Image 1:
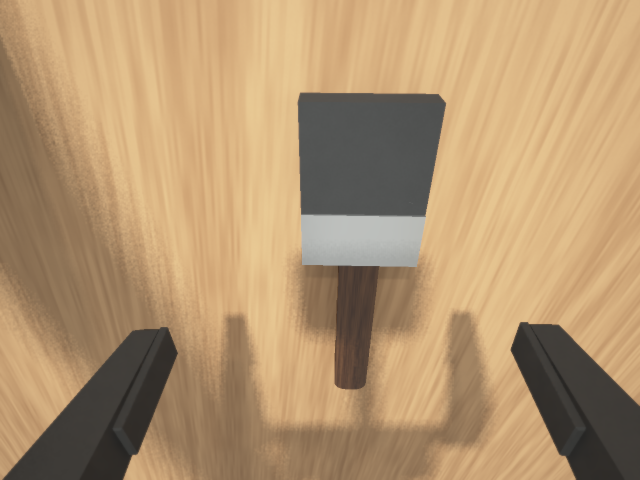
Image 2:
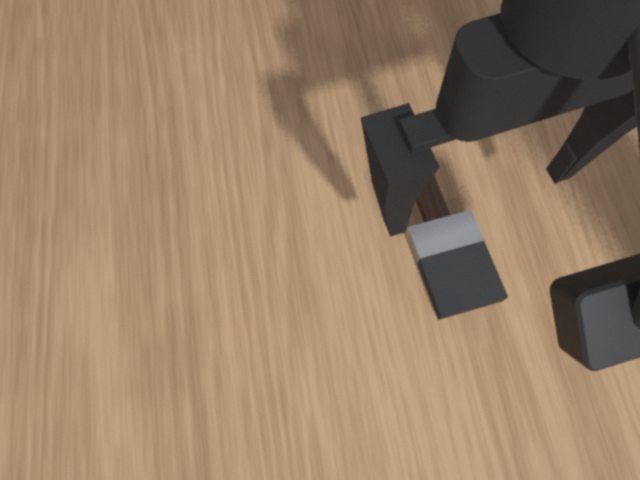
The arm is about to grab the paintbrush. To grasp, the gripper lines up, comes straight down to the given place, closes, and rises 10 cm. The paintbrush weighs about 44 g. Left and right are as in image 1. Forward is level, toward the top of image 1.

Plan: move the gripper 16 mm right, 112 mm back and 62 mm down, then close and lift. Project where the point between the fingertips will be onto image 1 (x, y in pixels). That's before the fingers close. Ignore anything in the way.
[359, 383]

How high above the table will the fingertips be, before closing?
5 mm

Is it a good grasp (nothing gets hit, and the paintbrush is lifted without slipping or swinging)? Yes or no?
No

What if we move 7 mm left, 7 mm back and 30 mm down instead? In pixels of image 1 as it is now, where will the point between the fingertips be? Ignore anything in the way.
[319, 289]

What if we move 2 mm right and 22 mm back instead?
[343, 381]

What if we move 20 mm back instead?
[338, 378]

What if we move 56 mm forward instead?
[347, 170]

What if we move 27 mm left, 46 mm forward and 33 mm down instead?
[255, 156]

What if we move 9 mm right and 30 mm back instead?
[364, 395]

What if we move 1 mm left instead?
[336, 337]
